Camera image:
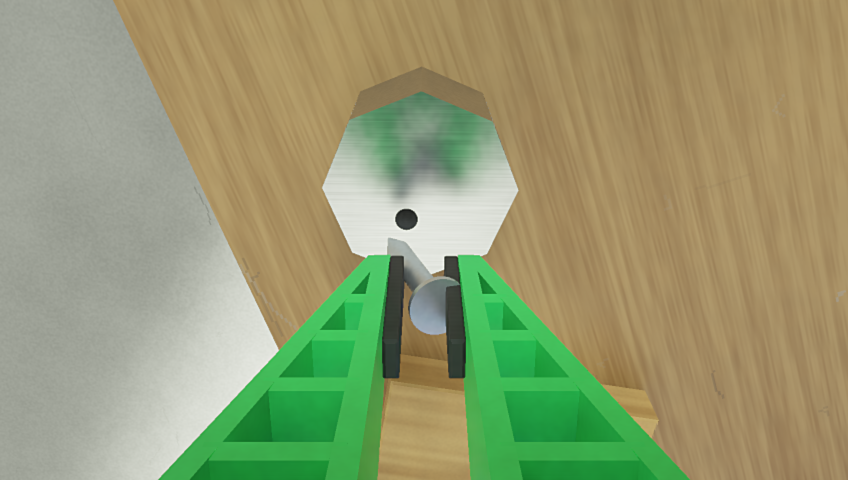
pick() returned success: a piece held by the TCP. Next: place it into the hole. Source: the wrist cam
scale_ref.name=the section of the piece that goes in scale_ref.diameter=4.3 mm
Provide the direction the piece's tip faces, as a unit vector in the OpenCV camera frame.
[-0.30, -0.35, 0.89]
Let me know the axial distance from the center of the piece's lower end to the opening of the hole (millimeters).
9.8
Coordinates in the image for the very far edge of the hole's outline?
[405, 230]
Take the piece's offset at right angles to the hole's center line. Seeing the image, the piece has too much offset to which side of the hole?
The left
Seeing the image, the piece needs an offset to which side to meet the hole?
The right
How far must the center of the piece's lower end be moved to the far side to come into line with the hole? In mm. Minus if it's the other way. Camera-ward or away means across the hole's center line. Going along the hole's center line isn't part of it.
-0.6
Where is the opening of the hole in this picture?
[406, 219]
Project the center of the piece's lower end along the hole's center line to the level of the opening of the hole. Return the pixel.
[391, 220]
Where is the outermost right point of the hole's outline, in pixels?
[418, 220]
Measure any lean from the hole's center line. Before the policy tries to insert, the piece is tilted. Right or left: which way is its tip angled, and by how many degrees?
Left, 17.3 degrees
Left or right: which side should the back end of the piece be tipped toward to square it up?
Left
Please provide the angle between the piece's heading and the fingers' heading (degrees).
17.4
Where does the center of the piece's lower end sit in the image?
[389, 238]
